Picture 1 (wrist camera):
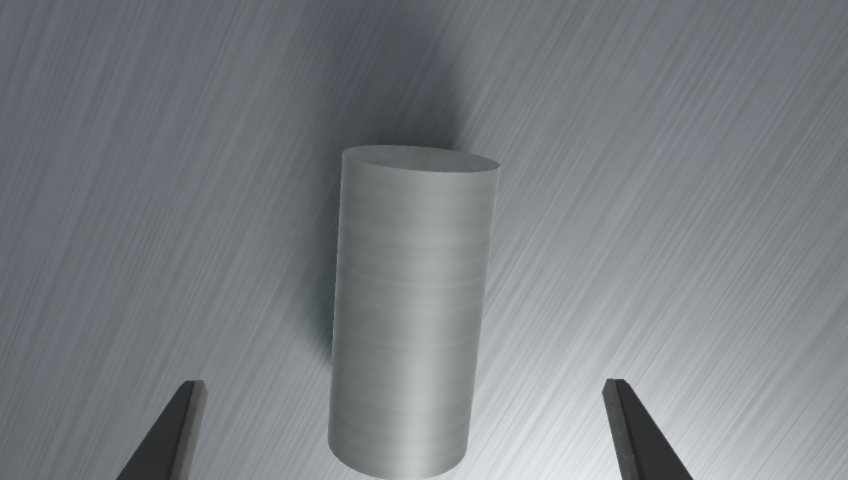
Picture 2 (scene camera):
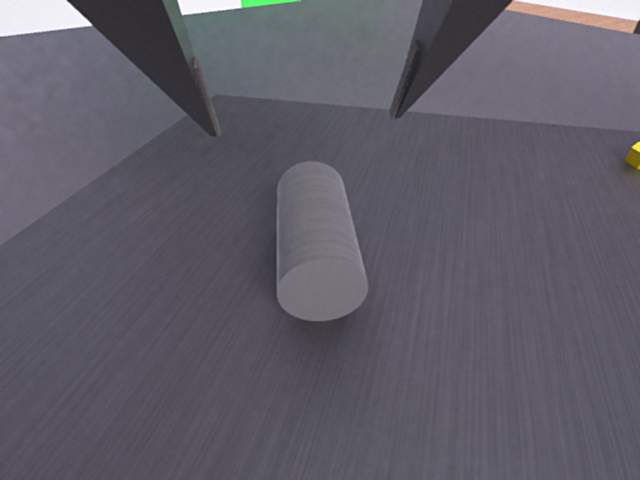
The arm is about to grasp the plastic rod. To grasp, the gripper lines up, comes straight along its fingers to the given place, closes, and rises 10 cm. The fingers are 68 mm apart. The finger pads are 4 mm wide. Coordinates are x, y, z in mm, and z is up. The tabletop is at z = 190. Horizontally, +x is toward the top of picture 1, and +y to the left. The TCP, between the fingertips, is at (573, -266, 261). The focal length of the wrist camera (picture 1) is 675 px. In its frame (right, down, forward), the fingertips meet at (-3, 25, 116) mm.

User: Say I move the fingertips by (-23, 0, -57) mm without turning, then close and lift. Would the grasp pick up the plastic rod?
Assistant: Yes.

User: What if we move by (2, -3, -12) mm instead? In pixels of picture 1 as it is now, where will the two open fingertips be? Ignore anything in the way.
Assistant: (238, 345) and (601, 344)

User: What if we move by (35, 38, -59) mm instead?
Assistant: (104, 137) and (390, 139)
